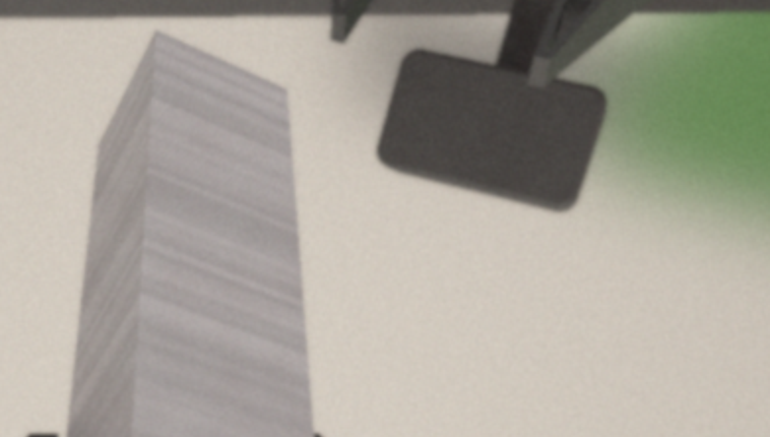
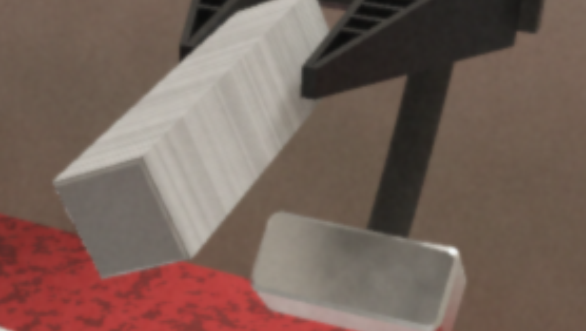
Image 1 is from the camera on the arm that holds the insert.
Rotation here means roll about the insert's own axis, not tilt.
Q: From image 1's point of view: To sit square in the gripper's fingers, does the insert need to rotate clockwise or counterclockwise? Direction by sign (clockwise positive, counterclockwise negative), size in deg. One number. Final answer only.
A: -26
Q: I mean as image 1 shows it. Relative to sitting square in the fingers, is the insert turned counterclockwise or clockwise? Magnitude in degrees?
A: clockwise, 26°
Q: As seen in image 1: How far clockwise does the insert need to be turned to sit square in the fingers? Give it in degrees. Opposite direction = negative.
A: -26
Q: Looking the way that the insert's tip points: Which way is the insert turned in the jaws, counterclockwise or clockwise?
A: clockwise
